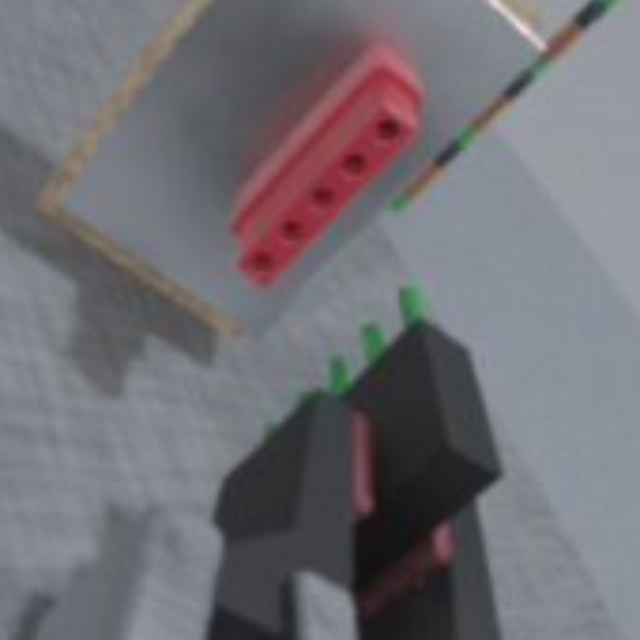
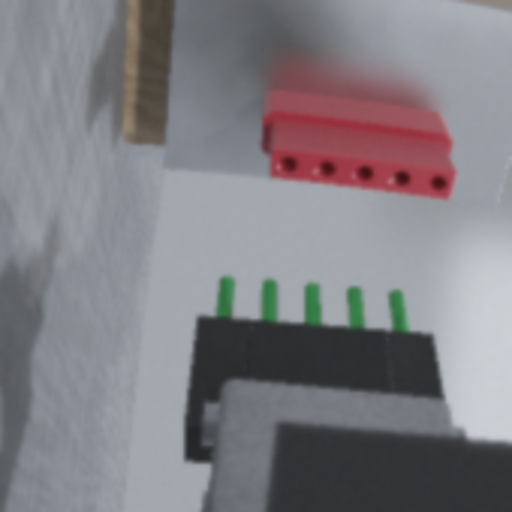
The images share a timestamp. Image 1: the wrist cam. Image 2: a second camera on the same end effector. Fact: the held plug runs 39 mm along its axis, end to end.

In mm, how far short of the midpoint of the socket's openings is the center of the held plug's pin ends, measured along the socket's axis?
25.9 mm

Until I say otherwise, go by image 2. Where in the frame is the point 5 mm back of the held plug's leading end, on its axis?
[312, 306]

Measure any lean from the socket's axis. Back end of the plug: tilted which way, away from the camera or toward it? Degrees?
Away from the camera, 4°

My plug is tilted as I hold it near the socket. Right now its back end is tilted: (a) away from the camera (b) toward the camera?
a

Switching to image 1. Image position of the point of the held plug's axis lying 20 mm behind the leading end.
[347, 455]

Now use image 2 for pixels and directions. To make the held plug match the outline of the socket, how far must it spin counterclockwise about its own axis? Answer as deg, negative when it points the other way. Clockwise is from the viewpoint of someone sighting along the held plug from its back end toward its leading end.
-1

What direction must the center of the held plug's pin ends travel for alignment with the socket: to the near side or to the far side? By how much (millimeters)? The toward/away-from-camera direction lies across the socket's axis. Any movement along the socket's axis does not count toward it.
8.6 mm to the near side

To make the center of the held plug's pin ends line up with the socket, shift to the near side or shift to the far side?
Near side

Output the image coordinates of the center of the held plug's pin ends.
[312, 288]

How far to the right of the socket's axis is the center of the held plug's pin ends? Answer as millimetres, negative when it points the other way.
-12.9

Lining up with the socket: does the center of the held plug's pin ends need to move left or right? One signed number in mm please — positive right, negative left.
12.9

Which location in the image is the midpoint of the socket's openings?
[364, 174]

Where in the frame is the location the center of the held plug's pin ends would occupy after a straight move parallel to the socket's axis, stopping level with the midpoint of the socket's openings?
[308, 216]

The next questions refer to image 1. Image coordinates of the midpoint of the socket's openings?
[322, 200]

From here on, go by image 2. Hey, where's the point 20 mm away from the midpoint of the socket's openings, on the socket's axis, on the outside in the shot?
[374, 225]

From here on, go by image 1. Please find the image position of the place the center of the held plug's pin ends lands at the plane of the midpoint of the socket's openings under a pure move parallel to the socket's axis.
[336, 280]

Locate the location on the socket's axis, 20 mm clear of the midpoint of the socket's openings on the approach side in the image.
[321, 256]

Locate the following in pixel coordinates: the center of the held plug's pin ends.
[337, 364]
